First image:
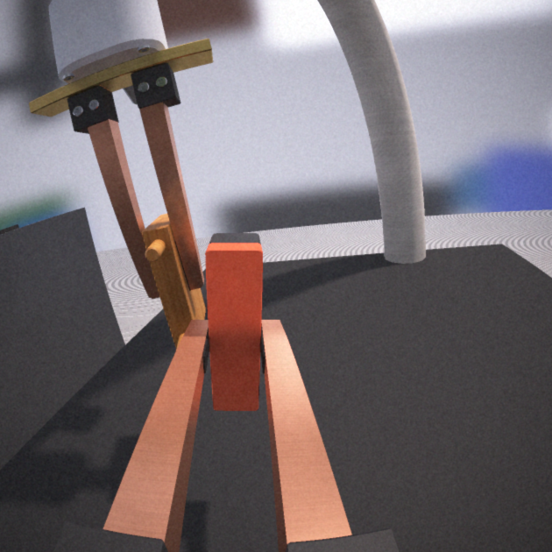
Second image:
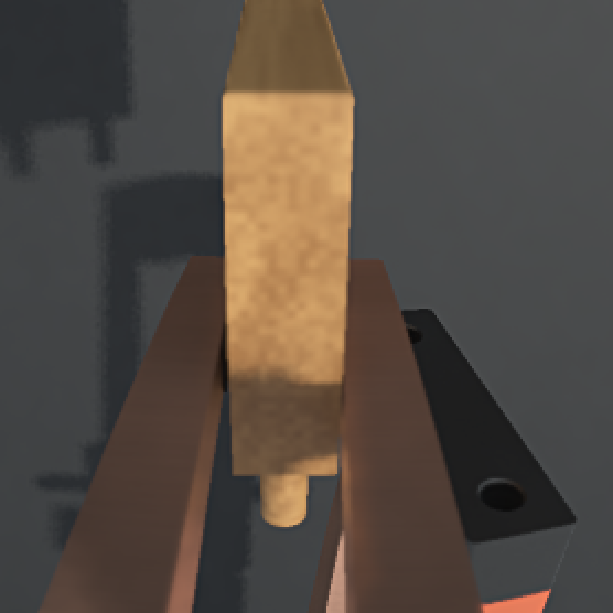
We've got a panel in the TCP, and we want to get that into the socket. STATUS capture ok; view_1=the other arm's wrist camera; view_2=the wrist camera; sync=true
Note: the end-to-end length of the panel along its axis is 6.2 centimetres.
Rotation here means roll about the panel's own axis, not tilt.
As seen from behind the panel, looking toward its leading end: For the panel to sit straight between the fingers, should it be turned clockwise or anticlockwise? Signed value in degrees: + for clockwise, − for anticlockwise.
2

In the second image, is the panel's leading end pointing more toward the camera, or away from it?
Away

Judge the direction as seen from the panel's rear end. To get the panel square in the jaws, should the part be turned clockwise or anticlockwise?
Clockwise

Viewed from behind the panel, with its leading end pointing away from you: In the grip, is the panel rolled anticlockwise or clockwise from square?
Anticlockwise
